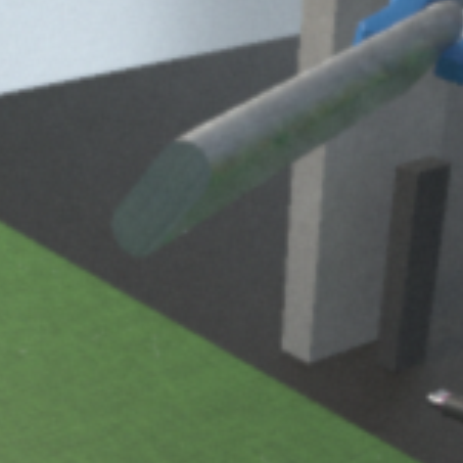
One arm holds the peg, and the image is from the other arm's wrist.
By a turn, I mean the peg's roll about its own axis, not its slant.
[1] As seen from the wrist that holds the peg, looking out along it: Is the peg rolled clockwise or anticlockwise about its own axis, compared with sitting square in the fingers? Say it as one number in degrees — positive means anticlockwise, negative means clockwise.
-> 25
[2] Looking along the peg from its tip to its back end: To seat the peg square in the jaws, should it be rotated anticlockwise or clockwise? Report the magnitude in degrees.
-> anticlockwise, 25°
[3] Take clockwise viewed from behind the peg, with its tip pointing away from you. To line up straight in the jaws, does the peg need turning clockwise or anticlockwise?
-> clockwise
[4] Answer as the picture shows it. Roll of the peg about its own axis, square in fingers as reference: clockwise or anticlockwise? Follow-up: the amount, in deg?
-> clockwise, 25°
